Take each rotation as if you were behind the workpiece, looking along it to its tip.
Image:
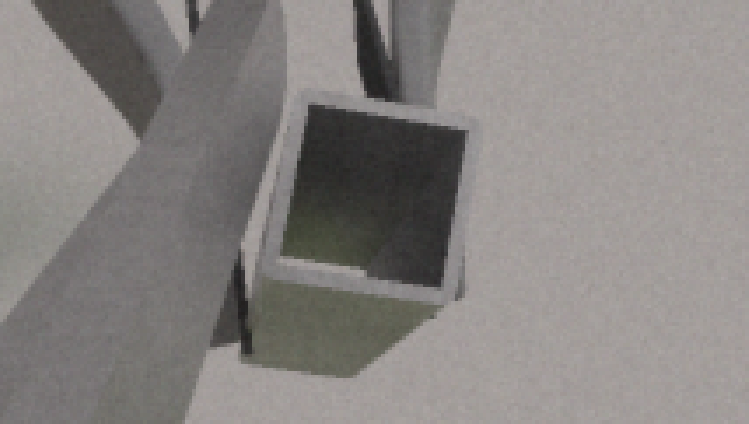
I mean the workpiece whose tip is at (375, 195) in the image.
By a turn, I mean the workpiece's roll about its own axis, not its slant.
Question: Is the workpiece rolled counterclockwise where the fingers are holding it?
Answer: Yes
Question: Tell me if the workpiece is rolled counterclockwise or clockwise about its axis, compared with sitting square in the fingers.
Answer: Counterclockwise
